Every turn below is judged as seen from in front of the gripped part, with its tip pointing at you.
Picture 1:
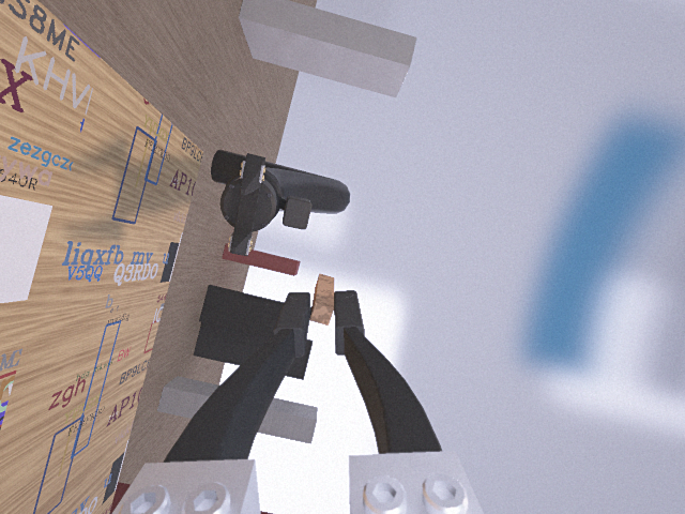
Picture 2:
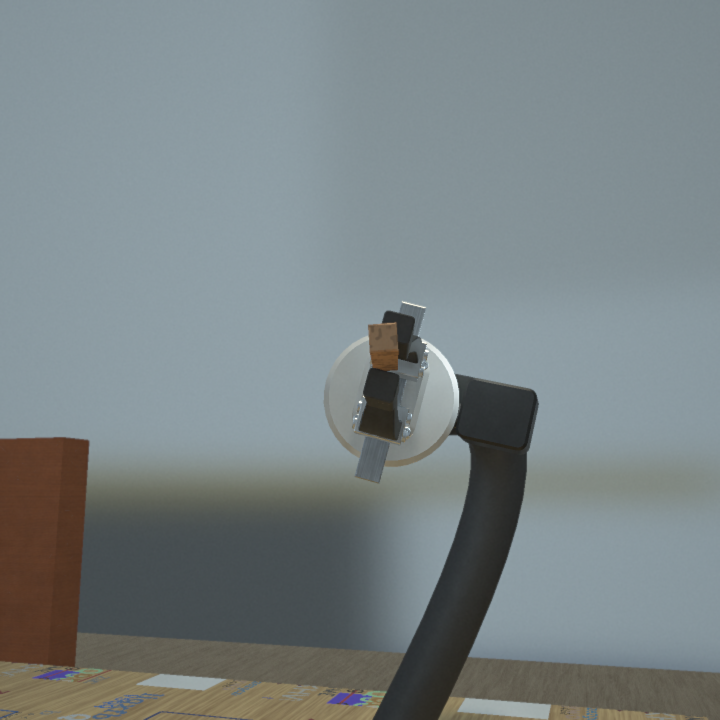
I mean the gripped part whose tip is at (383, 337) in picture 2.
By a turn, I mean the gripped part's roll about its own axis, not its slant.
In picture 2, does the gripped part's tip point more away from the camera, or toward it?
toward
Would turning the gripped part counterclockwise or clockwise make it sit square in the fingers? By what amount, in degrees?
18.9 deg clockwise
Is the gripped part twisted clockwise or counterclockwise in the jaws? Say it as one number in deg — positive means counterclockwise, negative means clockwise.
18.9
